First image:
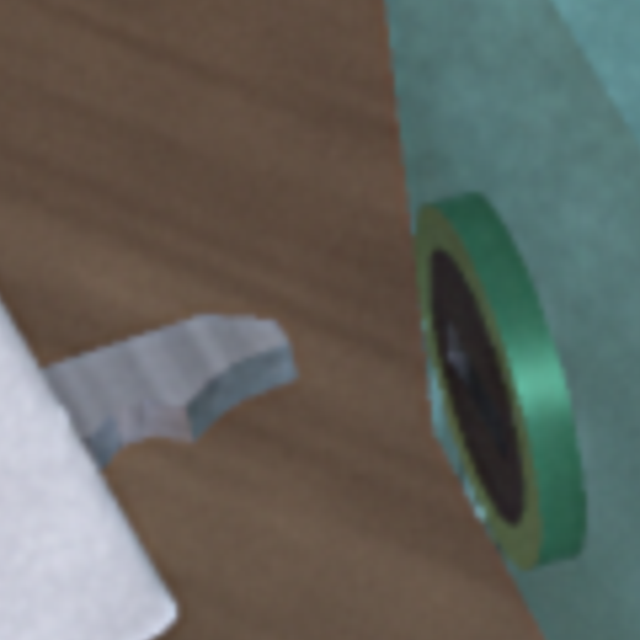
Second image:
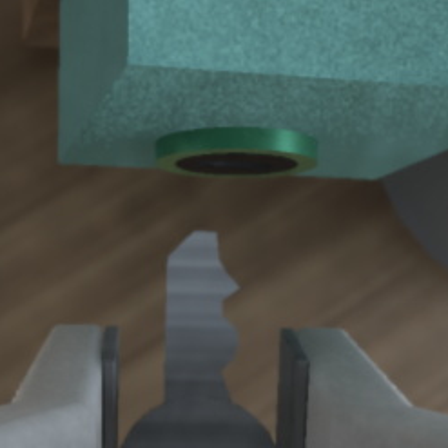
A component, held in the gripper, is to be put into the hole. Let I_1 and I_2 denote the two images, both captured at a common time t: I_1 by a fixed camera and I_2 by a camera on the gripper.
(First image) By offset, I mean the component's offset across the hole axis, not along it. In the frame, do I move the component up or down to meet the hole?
down
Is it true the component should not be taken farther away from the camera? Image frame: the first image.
Yes
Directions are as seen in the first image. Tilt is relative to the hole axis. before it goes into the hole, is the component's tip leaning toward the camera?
yes
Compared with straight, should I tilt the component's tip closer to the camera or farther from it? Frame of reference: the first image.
Farther from the camera.
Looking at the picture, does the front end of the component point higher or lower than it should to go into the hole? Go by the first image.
higher
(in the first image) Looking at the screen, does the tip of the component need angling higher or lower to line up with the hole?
Lower
